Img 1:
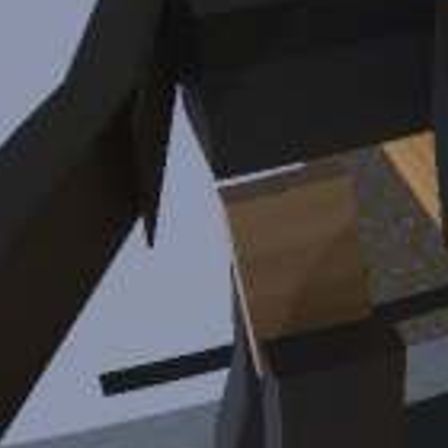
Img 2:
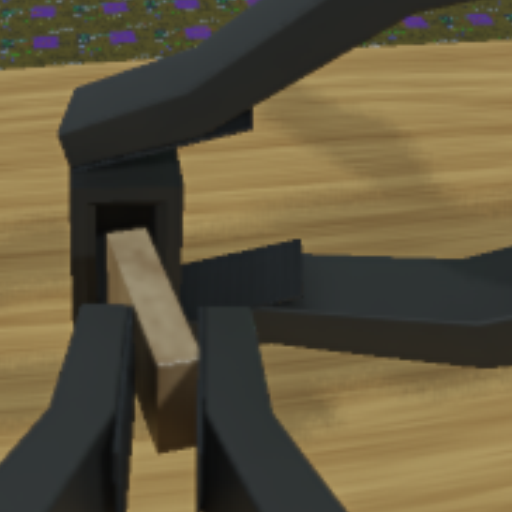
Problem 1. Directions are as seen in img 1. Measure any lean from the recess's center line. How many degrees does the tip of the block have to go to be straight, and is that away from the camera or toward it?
9.2°, toward the camera
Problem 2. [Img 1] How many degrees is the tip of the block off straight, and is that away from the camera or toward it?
9.2°, away from the camera
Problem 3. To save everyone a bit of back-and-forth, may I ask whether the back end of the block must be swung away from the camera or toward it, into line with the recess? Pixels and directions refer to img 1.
Away
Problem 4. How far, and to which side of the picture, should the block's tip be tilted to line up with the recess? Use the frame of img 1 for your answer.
4.9° to the right
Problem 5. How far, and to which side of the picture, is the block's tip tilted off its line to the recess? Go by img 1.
4.9° to the left
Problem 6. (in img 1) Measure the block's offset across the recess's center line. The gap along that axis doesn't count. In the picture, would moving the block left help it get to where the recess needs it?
No
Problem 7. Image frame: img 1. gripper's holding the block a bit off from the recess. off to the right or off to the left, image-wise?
to the left
